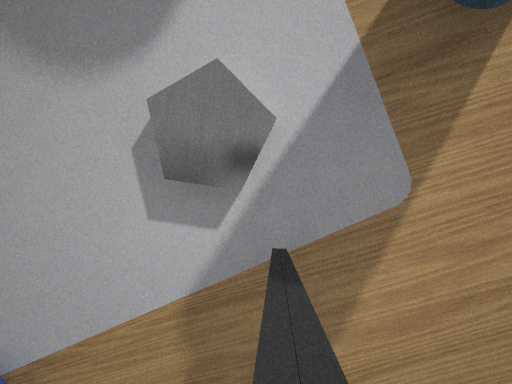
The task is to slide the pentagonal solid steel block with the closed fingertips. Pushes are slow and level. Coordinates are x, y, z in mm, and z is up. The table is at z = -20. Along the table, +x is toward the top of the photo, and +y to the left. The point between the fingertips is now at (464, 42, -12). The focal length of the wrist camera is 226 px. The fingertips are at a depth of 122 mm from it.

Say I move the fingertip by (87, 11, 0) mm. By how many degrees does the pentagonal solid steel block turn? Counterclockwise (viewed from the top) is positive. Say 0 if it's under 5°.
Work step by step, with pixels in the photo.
The push goes from (278, 258) to (258, 90).
In the photo, it goes mostly up.
The center of mass is at (211, 131).
The push's line passes right of the center of mass.
Pushing up, right of the center of mass, turns it counterclockwise.
Answer: 27

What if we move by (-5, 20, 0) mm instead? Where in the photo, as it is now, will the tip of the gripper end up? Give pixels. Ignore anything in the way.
(242, 266)

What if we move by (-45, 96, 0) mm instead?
(110, 332)
